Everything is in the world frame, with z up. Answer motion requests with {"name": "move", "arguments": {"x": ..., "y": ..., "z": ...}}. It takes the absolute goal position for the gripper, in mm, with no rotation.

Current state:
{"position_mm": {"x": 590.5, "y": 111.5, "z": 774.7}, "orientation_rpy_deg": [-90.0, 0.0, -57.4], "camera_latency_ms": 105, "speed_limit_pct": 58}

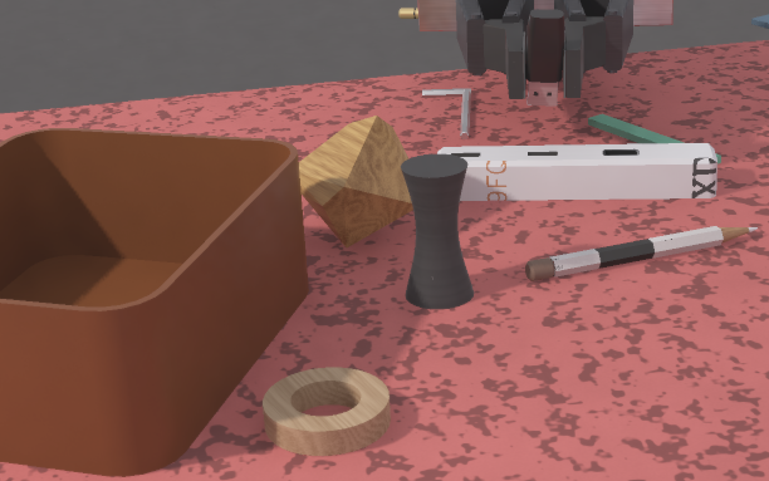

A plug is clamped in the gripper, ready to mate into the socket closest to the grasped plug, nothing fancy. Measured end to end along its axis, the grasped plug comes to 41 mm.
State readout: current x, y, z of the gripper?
{"x": 590.5, "y": 111.5, "z": 774.7}

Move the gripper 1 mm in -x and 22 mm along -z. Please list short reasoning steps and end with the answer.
Now at {"x": 590.5, "y": 111.5, "z": 774.7}
Move by {"x": -1.0, "y": 0.0, "z": -22.0}
x: 590.5 - 1.0 = 589.5
y: 111.5 + 0.0 = 111.5
z: 774.7 - 22.0 = 752.7
Answer: {"name": "move", "arguments": {"x": 589.5, "y": 111.5, "z": 752.7}}
